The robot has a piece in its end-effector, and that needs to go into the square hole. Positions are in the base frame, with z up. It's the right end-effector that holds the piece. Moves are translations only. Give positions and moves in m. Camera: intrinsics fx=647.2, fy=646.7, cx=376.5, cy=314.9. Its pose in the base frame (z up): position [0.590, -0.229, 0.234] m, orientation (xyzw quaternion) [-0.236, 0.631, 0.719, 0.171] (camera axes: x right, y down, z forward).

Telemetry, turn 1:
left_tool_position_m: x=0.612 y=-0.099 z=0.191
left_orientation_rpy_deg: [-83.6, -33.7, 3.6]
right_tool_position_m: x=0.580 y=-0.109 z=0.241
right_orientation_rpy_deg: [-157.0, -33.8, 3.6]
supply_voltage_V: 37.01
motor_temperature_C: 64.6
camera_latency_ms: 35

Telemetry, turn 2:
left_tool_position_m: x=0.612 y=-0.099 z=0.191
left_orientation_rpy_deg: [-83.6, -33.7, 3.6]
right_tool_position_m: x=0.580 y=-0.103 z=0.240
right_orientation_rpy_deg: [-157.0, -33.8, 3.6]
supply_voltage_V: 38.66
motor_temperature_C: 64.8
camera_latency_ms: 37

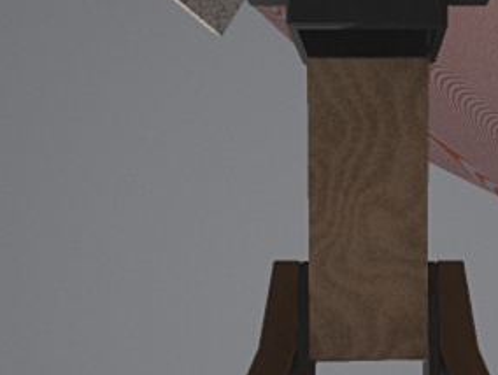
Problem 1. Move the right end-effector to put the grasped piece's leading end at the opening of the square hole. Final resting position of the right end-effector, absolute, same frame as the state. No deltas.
x=0.583 y=-0.105 z=0.237
